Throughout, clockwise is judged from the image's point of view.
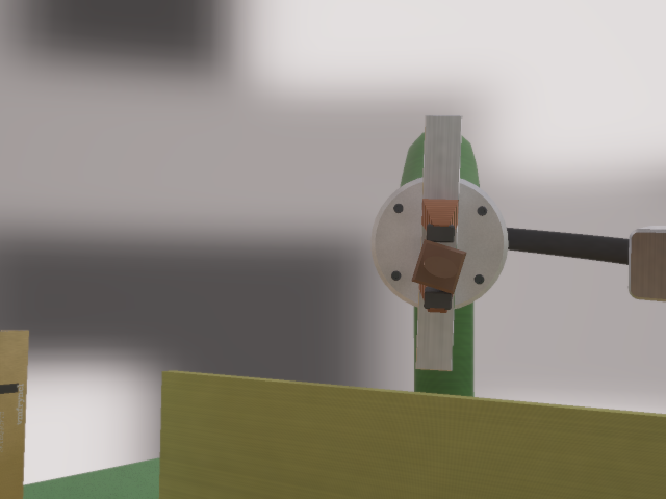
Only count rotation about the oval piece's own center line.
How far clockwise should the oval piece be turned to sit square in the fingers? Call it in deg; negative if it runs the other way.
-15.1
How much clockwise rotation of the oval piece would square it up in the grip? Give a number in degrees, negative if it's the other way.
-15.1
